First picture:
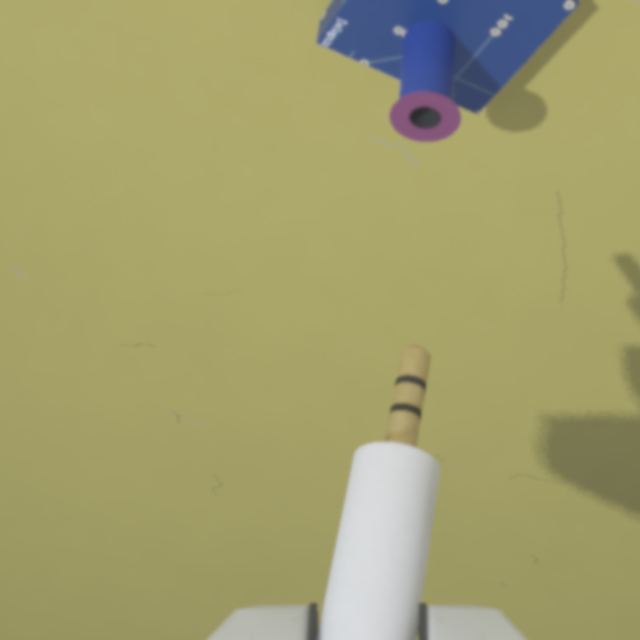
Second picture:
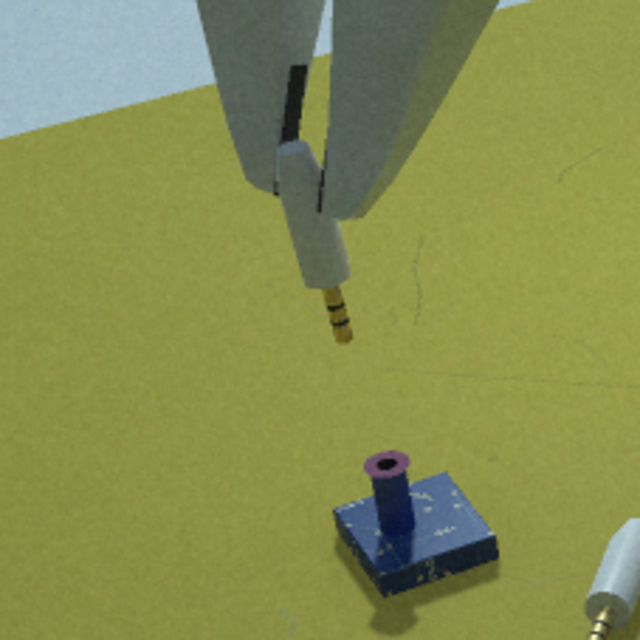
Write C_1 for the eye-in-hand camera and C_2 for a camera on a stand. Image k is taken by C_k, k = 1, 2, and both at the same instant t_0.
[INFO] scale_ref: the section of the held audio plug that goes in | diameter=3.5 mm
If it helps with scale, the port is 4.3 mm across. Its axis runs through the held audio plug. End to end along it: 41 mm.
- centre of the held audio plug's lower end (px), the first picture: (416,351)
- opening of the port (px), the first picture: (425,117)
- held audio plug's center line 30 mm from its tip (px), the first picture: (370,615)
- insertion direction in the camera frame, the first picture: [0.06, -0.75, 0.66]
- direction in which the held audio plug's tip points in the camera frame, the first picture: [0.17, -0.75, 0.64]
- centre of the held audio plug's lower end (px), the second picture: (345,341)
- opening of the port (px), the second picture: (386,464)
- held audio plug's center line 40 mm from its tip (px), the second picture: (293,152)
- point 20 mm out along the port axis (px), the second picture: (371,379)
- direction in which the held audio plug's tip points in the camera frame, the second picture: [0.16, 0.80, 0.58]
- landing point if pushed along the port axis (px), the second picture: (370,479)
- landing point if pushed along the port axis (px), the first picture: (427,146)

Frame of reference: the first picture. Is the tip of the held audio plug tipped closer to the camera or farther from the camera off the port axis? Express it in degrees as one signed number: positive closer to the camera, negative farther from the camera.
1

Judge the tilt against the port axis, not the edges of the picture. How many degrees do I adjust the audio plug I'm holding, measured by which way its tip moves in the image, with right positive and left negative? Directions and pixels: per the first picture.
-6°

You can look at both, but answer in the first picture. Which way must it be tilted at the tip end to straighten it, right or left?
left

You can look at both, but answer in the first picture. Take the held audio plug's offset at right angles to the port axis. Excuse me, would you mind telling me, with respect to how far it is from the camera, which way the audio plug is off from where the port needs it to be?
Too far from the camera

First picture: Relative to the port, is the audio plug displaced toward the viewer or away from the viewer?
Away from the viewer

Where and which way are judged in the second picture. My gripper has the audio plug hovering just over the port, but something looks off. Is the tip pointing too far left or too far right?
Too far right.
